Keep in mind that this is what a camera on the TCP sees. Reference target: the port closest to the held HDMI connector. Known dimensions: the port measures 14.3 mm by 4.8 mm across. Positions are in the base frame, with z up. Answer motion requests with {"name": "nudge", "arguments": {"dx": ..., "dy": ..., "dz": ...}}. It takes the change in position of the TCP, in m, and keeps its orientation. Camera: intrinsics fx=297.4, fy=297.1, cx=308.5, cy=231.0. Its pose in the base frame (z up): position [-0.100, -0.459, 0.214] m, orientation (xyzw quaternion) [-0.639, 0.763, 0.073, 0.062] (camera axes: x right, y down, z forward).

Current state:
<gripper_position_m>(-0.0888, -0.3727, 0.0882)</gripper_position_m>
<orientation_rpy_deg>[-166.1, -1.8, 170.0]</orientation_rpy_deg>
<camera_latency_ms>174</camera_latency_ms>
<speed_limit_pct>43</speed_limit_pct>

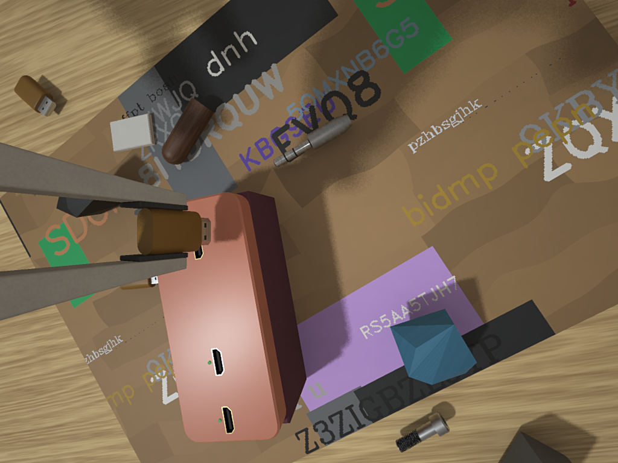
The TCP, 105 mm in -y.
{"name": "nudge", "arguments": {"dx": 0.0000, "dy": -0.1050, "dz": 0.0000}}

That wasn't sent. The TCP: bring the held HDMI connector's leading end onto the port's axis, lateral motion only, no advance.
{"name": "nudge", "arguments": {"dx": -0.0060, "dy": 0.0115, "dz": 0.0000}}
